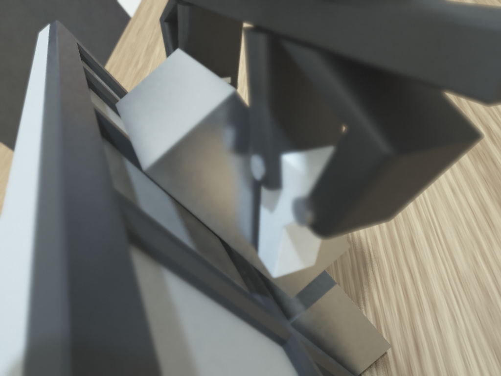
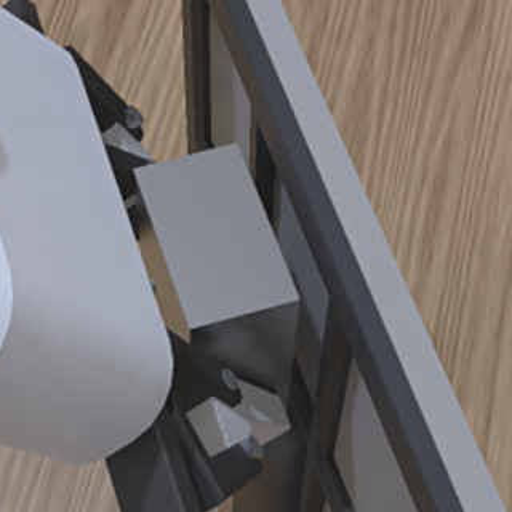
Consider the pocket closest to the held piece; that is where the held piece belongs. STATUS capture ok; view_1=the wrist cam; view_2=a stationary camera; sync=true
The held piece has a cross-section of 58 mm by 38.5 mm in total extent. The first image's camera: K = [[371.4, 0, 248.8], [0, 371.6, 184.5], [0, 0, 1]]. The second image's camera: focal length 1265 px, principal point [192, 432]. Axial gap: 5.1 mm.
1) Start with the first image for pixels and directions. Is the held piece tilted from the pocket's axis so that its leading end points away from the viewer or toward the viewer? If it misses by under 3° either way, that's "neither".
neither
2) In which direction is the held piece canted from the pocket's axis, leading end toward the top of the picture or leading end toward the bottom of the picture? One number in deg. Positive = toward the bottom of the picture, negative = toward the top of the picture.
+1
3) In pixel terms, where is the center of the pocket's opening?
[192, 217]
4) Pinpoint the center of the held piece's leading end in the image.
[206, 204]
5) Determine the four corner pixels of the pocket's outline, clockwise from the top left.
[99, 114], [226, 231], [278, 313], [121, 189]
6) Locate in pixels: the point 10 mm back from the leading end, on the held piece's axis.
[234, 179]
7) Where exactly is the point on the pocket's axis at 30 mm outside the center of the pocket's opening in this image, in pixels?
[277, 143]
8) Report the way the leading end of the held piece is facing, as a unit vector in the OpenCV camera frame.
[-0.75, 0.66, 0.01]
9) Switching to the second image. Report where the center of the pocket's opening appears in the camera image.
[284, 291]
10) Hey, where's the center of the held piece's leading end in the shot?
[262, 298]
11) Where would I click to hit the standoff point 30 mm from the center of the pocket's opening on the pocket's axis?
[150, 328]
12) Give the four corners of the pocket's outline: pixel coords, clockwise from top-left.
[259, 133], [324, 293], [306, 430], [253, 290]
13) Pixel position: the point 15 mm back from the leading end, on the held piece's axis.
[195, 315]
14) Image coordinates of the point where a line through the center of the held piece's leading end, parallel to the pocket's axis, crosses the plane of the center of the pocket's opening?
[284, 291]
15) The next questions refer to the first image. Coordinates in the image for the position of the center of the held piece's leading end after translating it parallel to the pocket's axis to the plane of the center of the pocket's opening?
[192, 217]
